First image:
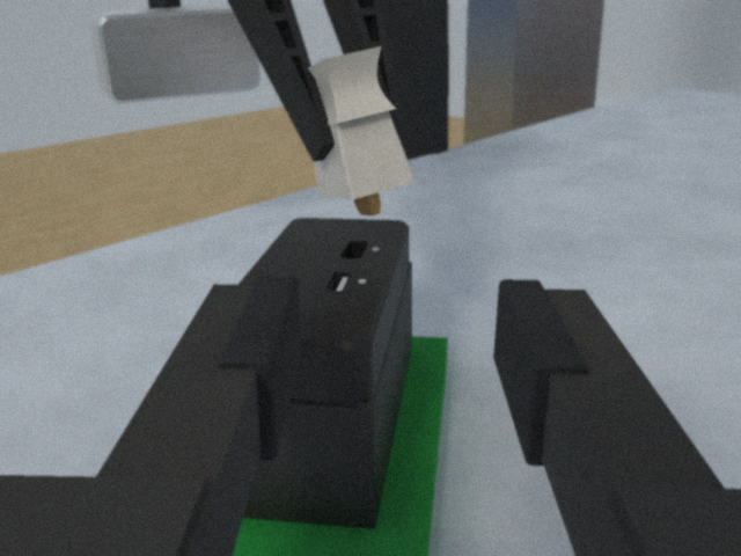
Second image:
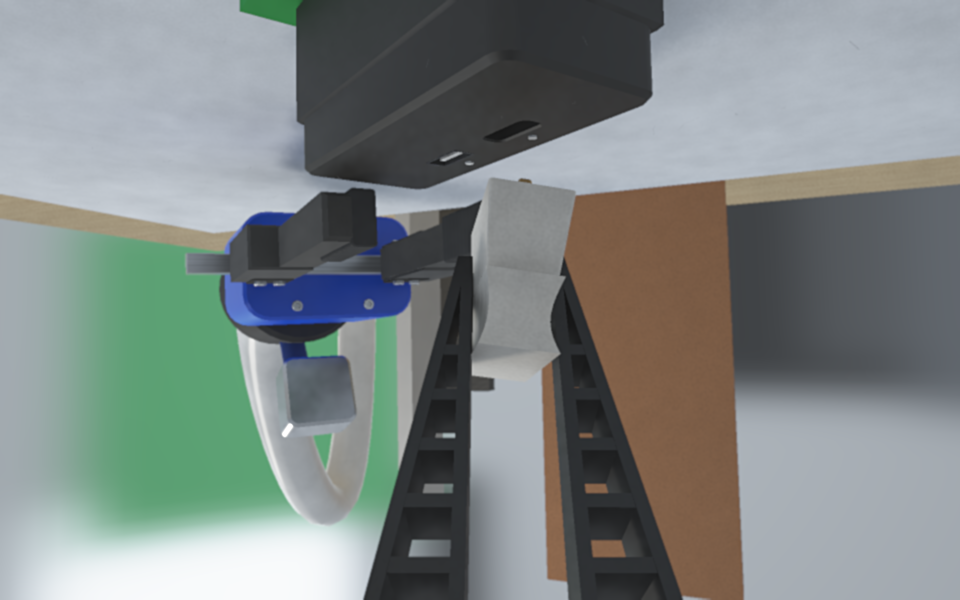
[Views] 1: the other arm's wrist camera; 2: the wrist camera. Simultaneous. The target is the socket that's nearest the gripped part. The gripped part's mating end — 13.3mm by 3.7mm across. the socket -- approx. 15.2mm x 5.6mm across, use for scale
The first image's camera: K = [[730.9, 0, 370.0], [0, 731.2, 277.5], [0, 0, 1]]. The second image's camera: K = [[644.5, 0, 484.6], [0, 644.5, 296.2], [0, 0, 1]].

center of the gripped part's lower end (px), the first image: (370, 214)
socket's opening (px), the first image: (354, 249)
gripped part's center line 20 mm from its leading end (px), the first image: (352, 141)
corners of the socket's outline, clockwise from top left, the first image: (349, 240), (368, 240), (360, 258), (340, 257)
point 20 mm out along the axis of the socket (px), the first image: (352, 179)
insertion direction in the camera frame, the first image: [0.02, 0.93, 0.36]
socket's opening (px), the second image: (511, 132)
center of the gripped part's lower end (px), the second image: (521, 189)
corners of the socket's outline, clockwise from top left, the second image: (481, 139), (523, 119), (544, 124), (500, 142)
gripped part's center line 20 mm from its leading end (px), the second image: (513, 272)
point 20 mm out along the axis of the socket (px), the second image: (513, 222)
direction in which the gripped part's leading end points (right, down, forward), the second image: [0.10, -0.95, 0.30]
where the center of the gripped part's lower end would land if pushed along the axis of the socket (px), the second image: (520, 139)
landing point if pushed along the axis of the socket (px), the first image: (370, 253)

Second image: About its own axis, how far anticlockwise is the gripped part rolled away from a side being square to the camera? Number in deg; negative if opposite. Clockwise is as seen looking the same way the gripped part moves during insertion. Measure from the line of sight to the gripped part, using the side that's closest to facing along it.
-8

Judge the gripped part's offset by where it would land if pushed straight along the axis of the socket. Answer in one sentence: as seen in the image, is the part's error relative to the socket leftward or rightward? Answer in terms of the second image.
Its error is rightward.

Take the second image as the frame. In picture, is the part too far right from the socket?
Yes

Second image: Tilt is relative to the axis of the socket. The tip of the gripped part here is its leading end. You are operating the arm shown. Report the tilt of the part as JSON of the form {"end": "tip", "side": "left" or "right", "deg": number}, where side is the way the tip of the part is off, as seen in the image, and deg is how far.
{"end": "tip", "side": "right", "deg": 6}

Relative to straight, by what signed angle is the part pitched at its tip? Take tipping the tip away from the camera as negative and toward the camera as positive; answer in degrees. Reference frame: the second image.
-14°

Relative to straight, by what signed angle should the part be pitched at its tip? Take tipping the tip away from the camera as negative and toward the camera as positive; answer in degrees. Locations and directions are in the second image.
+14°

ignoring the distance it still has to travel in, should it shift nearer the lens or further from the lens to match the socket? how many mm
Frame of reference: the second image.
nearer the lens, 6 mm

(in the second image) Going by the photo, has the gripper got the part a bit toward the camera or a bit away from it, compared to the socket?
A bit away from the camera, 6 mm.

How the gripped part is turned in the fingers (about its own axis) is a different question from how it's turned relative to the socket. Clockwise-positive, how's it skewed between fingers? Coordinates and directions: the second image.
+8°

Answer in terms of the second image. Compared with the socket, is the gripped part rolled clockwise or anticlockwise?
anticlockwise

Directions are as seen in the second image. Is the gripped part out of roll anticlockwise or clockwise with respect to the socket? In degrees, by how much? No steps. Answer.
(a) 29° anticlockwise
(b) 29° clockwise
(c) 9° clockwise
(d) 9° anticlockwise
a

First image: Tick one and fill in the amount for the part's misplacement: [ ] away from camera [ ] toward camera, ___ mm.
Toward camera, 4 mm
